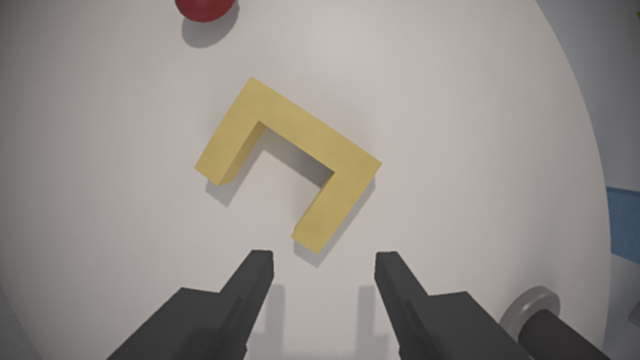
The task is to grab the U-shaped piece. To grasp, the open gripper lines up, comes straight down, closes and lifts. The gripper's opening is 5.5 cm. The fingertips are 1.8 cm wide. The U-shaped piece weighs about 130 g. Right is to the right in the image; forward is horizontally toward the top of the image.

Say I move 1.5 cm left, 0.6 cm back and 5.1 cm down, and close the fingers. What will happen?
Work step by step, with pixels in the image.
Open fingertips: (267, 244) and (342, 245)
Their height above the table: 1.9 cm
Way in: clear.
The fingers overlap it by 1.2 cm from their tips.
They meet a corner or a slope.
That's too steep for friction to hold.
Answer: It slips out as the fingers close.

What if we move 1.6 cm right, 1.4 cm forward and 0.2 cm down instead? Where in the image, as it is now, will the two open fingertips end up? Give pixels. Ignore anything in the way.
(303, 239) and (403, 239)

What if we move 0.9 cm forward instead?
(273, 250) and (375, 251)

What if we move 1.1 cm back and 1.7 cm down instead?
(280, 269) and (368, 270)

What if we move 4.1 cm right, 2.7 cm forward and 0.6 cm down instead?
(349, 216) and (443, 214)

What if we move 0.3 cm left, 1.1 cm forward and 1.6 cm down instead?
(272, 236) and (365, 237)

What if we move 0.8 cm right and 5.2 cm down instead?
(298, 237) and (373, 237)

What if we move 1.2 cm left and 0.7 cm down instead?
(256, 258) and (351, 261)

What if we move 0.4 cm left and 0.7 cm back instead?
(267, 274) and (366, 276)
